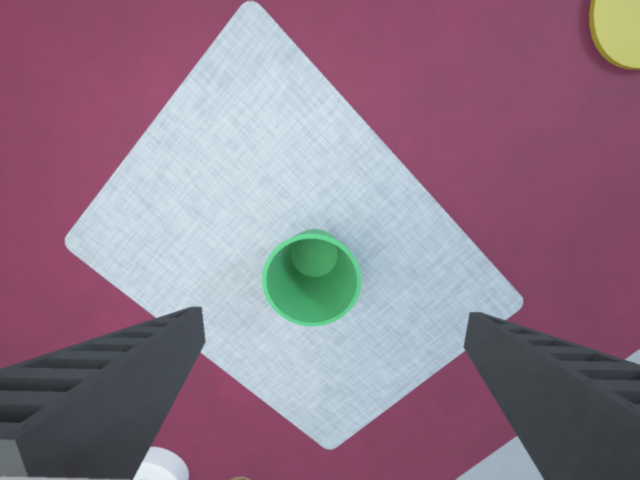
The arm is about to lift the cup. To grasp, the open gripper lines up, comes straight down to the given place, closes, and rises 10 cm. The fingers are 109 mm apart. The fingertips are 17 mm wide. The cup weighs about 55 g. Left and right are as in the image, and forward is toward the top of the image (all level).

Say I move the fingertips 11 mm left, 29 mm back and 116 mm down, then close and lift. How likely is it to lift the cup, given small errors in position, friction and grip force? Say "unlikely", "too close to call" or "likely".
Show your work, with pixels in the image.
Open fingertips: (253, 278) and (378, 281)
Their height above the table: 51 mm
Way in: clear.
The fingers overlap it by 22 mm from their tips.
Width at the pads: 77 mm
Once gripped, the pads press on it head-on.
Weight: about 55 g
Center of mass: (313, 265), 7 mm horizontally from the middle of where it's gripped
The pads can hold that.
Answer: likely

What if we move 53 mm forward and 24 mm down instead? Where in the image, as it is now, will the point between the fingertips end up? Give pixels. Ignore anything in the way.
(334, 194)

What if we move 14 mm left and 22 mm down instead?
(304, 301)

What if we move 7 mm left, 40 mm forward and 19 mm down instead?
(317, 224)

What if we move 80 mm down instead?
(329, 262)
